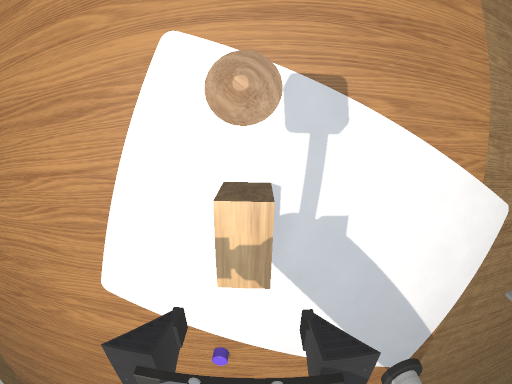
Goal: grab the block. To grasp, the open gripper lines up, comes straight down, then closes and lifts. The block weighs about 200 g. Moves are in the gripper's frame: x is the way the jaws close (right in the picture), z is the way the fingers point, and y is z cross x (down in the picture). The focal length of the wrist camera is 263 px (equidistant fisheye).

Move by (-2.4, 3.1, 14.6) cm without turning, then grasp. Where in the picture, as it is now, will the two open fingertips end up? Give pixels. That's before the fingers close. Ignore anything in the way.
(200, 248) and (259, 249)

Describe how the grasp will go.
A finger hits the block on the way in.

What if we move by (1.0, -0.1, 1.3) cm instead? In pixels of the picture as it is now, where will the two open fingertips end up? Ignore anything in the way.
(206, 304) and (314, 304)

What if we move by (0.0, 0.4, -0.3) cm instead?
(186, 325) and (300, 327)

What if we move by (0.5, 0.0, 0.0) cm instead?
(193, 318) and (308, 319)

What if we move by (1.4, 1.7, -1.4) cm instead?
(208, 355) and (323, 354)

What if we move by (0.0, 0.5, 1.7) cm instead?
(193, 306) and (296, 307)

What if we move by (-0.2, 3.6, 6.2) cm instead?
(206, 299) and (285, 300)

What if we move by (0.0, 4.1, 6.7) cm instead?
(210, 301) and (287, 301)
